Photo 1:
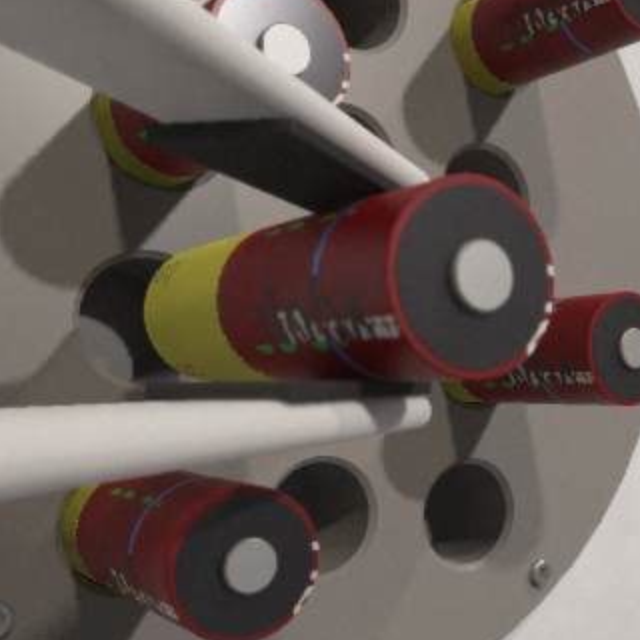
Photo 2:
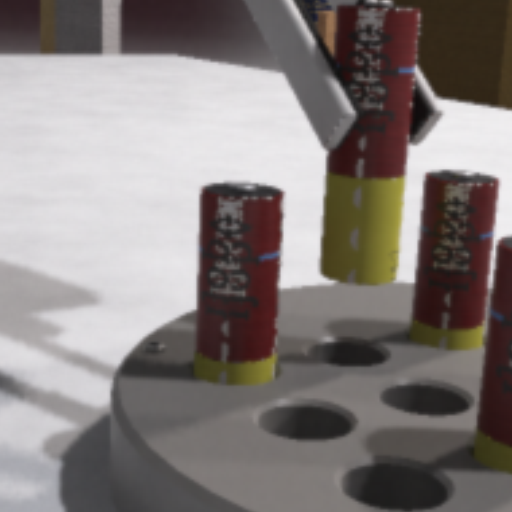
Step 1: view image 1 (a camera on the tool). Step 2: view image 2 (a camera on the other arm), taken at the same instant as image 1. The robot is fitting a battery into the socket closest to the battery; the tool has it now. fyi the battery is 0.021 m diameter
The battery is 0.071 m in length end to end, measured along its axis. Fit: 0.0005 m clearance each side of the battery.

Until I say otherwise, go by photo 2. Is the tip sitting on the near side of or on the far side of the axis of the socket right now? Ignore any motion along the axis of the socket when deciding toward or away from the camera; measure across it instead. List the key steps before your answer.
Photo 2: tip at [358, 275], socket at [346, 351]
Photo 1: tip at [213, 313], socket at [149, 320]
Let g be the gap along the axis, d the offset away from photo 2's camera, and s the offset to the right in photo 2
s ≈ 1.5 mm
In photo 2 it looks 20.5 mm out along the axis: 0.94 g + 0.34 d = 20.5
In photo 1 it looks 0.4 mm across the axis (down is positive): -0.76 d - 0.64 s = 0.4
Solving: g = 22.5 mm, d = -1.8 mm
Answer: Near side
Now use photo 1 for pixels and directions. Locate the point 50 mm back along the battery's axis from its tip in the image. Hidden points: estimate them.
[376, 291]
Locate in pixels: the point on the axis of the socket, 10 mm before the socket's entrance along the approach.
[169, 317]
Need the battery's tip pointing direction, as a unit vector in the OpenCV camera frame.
[-0.65, 0.02, 0.76]
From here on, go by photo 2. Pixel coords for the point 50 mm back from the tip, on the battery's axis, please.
[372, 87]
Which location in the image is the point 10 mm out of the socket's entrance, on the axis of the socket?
[349, 316]
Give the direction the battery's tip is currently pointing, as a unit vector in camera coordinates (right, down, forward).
[-0.05, 0.96, 0.27]
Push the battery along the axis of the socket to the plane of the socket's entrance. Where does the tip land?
[352, 353]
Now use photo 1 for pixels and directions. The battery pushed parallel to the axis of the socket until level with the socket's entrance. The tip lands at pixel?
[163, 320]
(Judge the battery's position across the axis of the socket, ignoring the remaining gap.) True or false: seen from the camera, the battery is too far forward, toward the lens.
False
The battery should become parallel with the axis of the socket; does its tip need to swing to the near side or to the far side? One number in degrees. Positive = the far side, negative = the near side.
0
